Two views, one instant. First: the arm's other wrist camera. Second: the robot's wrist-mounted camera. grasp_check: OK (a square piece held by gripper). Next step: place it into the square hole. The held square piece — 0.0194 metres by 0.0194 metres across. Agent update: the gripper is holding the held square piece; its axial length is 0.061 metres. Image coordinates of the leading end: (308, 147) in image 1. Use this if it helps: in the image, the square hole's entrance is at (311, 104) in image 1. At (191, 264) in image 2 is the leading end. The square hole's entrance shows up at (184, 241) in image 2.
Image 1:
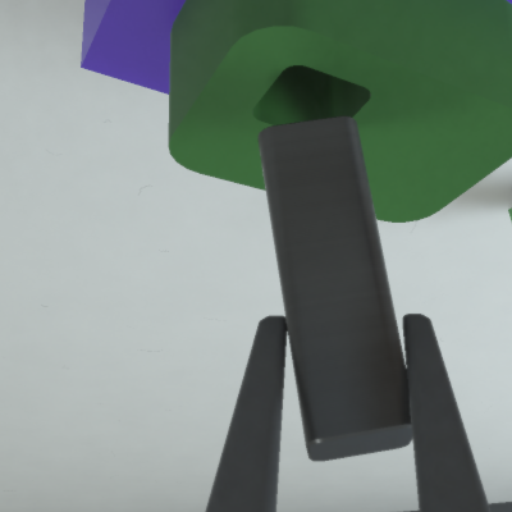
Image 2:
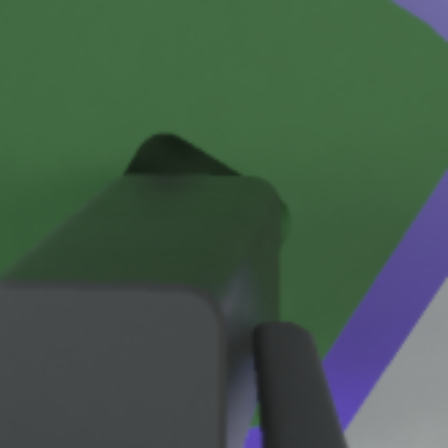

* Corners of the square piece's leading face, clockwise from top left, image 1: (258, 127), (354, 114), (353, 164), (267, 177)
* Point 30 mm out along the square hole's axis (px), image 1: (317, 235)
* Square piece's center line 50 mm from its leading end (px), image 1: (351, 385)
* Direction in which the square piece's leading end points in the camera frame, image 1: [-0.17, -0.94, 0.29]
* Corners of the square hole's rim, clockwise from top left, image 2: (154, 121), (303, 212), (212, 356), (66, 269)
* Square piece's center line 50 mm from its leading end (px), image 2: (119, 375)
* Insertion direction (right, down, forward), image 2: [0.02, -0.29, 0.96]
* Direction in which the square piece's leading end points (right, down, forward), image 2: [0.13, -0.26, 0.96]
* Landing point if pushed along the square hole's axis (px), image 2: (191, 245)
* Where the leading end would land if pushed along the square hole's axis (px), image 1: (306, 103)
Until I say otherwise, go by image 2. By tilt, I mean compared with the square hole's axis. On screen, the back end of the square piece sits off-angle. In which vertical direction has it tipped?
Up
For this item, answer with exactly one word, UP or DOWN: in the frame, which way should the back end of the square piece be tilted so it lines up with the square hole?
DOWN
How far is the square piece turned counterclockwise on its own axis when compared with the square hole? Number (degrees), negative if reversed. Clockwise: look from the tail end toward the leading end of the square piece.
31.6
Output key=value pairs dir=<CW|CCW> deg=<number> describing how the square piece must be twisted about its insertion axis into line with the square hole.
dir=CW deg=31.6
